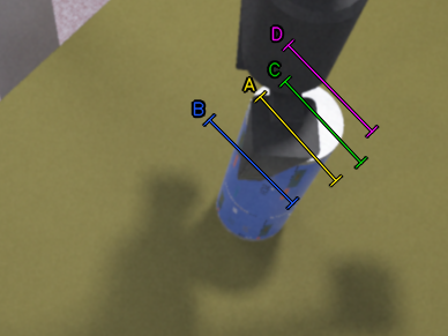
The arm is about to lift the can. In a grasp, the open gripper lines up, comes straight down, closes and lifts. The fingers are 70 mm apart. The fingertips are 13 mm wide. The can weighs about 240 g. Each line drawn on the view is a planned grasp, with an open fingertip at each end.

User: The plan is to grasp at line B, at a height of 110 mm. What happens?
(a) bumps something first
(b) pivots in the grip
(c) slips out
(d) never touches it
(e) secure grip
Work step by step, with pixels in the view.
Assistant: Open fingertips: (209, 120) and (292, 203)
Way in: clear.
The fingers overlap it by 24 mm from their tips.
They meet a corner or a slope.
That's too steep for friction to hold.
Answer: c
